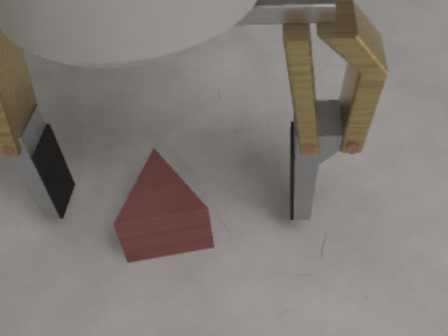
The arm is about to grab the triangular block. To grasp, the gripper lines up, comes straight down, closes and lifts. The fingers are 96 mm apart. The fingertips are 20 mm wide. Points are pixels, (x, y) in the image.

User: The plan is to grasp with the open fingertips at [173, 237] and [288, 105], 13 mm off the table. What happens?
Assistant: A finger hits the triangular block on the way in.
